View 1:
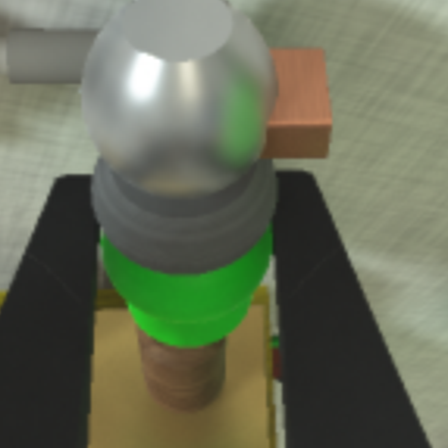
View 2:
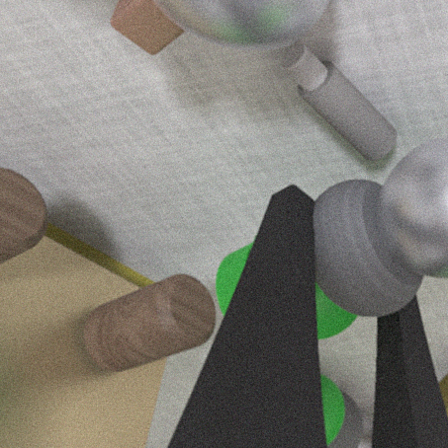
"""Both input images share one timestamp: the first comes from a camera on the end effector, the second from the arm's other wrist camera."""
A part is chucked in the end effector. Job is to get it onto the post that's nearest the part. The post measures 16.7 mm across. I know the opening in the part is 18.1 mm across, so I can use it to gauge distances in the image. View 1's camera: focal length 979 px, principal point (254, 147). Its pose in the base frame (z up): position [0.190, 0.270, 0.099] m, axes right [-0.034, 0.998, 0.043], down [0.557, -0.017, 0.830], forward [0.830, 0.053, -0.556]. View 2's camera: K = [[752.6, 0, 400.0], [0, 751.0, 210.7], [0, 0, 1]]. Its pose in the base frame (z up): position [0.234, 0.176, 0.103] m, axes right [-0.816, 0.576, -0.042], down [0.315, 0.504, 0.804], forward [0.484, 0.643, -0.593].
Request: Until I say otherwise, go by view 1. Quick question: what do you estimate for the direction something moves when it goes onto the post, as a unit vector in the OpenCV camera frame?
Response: [-0.03, 0.56, 0.83]
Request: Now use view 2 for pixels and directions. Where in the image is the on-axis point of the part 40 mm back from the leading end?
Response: (410, 227)
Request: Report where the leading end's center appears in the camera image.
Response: (252, 299)
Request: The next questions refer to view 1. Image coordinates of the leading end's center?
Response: (189, 291)
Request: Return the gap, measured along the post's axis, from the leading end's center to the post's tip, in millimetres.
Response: 16 mm
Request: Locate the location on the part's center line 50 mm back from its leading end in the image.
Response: (180, 94)
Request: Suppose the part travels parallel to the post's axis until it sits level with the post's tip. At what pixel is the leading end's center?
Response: (191, 330)
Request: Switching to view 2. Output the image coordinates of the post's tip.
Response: (193, 307)
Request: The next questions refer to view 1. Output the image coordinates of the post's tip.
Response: (181, 321)
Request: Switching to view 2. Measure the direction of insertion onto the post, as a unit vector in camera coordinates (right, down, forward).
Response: [-0.82, 0.31, 0.48]
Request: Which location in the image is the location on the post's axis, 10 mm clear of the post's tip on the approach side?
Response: (225, 296)
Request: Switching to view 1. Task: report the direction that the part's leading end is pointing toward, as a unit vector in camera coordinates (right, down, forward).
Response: [-0.03, 0.63, 0.78]
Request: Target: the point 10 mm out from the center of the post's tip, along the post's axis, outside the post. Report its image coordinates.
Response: (180, 298)
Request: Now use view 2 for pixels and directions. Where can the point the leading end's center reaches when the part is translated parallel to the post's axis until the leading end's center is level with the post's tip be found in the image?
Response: (198, 318)
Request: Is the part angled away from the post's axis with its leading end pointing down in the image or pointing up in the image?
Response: Down
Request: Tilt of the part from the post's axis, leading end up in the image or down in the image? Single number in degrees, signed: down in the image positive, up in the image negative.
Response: 4
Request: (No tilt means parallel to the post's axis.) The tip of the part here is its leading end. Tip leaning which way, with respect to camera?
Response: Toward the camera.
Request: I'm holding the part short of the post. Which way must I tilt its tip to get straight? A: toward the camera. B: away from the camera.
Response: B
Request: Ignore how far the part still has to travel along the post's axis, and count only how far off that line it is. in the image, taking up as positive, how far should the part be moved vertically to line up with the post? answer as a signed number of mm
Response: +3 mm
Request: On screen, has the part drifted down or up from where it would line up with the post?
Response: Down
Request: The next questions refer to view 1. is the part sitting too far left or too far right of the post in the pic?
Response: too far right
